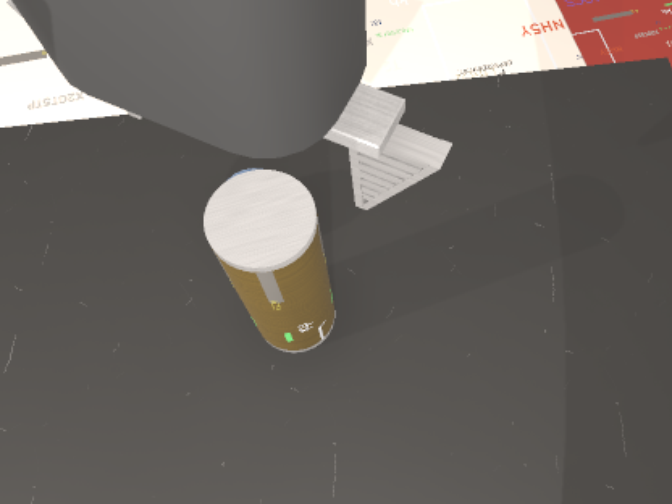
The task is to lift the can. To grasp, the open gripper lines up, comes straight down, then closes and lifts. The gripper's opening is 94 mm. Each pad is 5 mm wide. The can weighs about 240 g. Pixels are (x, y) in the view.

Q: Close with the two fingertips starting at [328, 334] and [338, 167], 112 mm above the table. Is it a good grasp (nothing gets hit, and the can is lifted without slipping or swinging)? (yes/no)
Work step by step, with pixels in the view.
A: Way in: clear.
Between the pads: nothing. They close 4 mm to the side of it.
Answer: no
